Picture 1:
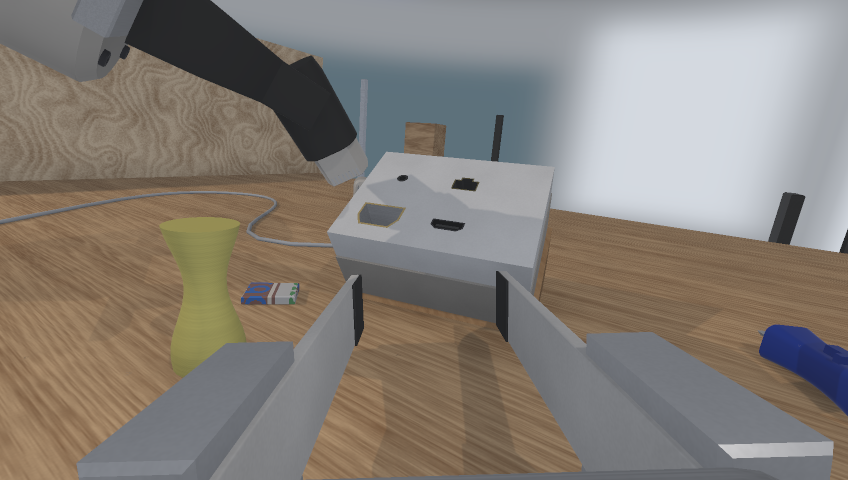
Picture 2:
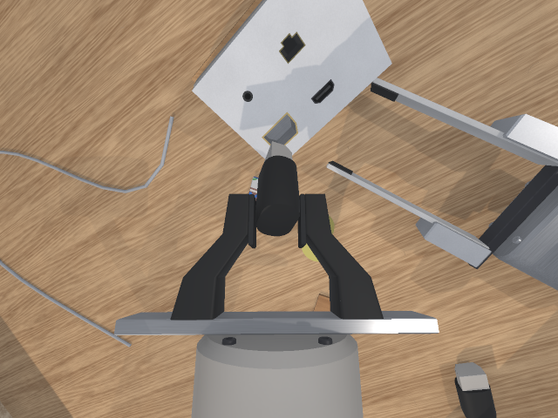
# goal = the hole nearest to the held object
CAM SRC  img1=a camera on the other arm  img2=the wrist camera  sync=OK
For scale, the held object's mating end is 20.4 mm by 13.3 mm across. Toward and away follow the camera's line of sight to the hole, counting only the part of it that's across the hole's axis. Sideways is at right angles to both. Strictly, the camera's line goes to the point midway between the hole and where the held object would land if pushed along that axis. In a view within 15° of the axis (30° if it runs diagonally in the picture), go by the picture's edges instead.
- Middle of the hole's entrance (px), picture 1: (379, 214)
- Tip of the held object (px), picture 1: (348, 173)
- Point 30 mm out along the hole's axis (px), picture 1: (365, 163)
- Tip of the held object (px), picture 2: (277, 158)
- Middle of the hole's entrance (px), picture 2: (282, 133)
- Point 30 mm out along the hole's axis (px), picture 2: (292, 150)
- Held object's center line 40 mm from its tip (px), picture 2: (277, 206)
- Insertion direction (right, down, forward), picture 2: [-0.19, -0.57, 0.80]
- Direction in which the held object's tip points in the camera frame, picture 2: [-0.01, -0.73, 0.68]
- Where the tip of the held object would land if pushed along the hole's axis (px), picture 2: (270, 144)
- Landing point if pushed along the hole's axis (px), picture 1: (360, 212)
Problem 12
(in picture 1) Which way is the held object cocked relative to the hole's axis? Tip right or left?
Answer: Right
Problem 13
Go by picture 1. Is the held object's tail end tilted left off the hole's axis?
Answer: Yes
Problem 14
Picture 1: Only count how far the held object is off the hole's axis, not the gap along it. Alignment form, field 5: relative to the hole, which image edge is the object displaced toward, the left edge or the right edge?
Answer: Left edge
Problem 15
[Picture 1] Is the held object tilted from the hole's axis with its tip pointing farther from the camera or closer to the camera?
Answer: Closer
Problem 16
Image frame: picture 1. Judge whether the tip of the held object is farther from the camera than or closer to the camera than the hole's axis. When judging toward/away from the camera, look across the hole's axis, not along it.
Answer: Farther
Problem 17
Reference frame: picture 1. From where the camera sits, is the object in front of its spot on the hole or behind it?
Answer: behind
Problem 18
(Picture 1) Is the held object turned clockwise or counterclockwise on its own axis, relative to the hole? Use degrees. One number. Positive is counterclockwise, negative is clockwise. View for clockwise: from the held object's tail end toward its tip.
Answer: +29
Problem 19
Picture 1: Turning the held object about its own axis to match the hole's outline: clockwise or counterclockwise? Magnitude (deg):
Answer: Clockwise, 29°
